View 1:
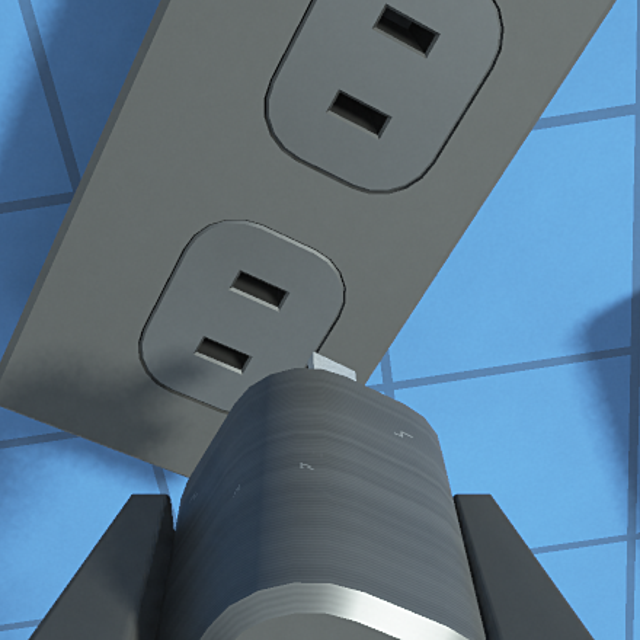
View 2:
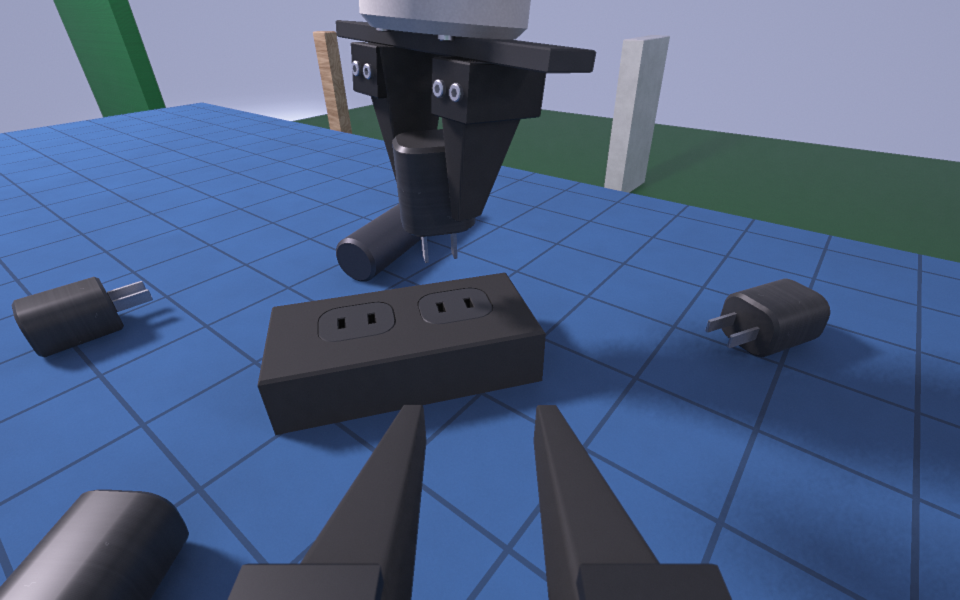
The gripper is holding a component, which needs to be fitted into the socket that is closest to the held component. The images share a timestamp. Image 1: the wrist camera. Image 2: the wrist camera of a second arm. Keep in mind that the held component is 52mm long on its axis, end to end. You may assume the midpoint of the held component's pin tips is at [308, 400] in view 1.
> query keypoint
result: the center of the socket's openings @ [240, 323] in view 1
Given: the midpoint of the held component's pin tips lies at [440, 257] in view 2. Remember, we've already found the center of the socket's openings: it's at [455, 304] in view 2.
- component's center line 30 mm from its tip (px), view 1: [310, 557]
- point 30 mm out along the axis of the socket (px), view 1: [235, 442]
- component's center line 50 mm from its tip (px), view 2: [433, 142]
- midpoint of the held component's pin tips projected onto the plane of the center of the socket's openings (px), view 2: [442, 296]
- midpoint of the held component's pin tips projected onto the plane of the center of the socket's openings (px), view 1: [302, 326]
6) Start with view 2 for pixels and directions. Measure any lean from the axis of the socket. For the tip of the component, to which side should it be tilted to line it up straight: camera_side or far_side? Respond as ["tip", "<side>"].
["tip", "camera_side"]
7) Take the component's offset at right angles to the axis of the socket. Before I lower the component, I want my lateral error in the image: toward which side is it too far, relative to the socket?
The left.
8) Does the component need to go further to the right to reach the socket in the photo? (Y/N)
Y
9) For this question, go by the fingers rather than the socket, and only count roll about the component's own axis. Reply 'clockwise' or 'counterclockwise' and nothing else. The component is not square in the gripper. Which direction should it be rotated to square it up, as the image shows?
counterclockwise
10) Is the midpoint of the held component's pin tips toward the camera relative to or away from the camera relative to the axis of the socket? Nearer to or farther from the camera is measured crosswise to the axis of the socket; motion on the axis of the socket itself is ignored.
away
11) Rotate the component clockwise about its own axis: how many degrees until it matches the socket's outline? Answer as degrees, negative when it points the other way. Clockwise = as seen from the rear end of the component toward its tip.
-0.9
